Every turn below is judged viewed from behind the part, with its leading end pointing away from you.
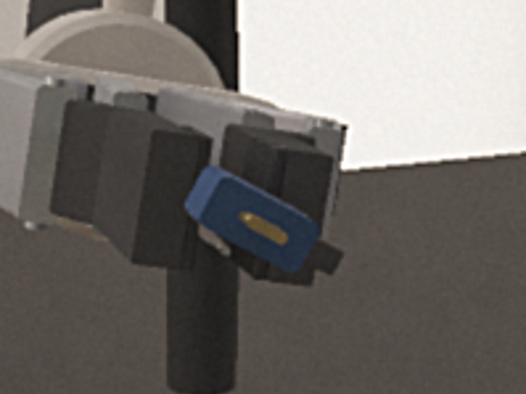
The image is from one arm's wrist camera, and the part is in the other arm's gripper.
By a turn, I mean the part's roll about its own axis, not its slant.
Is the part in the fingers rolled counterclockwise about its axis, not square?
Yes
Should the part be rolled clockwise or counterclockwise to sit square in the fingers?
Clockwise
